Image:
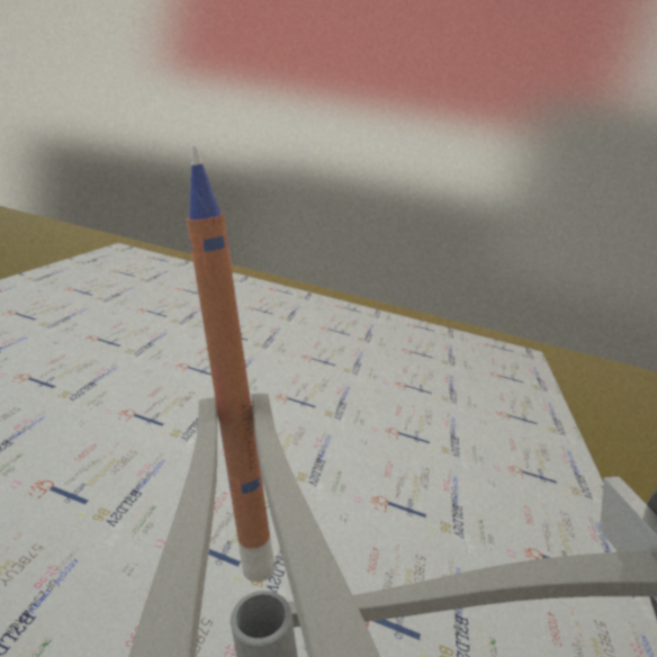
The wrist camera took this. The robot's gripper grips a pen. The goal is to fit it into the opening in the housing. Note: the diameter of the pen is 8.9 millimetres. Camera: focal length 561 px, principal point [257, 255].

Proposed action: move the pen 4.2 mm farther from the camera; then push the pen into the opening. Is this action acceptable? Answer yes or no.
No. That move goes the wrong way. Swing the pen's tail end 2 degrees closer to the camera, pivoting on its leading end. Move the pen 4.2 mm closer to the camera. Then slide it straight in.
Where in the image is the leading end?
[259, 572]
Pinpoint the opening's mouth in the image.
[260, 615]
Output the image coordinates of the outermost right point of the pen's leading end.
[271, 569]
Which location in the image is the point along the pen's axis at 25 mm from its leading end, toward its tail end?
[247, 493]
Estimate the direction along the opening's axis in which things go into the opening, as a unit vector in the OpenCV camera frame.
[0.13, 0.96, 0.26]
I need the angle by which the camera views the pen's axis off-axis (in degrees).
48
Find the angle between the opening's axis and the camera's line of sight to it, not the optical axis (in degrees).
42
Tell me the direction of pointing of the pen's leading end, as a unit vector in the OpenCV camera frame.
[0.13, 0.96, 0.23]
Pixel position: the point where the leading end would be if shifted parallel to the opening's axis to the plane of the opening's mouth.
[264, 601]
